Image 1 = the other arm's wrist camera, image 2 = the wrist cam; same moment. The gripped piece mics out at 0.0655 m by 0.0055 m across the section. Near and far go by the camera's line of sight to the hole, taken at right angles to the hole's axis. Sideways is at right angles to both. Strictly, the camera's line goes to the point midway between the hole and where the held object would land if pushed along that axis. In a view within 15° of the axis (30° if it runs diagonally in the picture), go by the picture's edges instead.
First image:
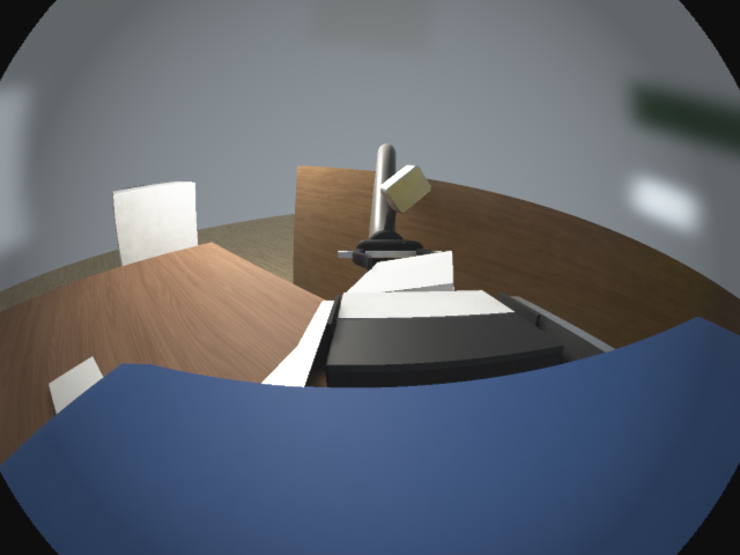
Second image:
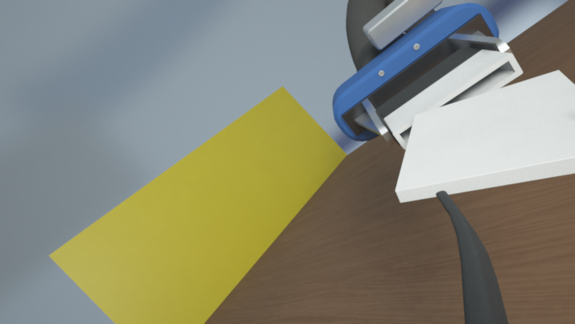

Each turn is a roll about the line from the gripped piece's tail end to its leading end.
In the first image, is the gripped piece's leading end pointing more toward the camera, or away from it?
Toward
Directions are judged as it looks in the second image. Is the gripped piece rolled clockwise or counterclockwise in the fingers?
Clockwise
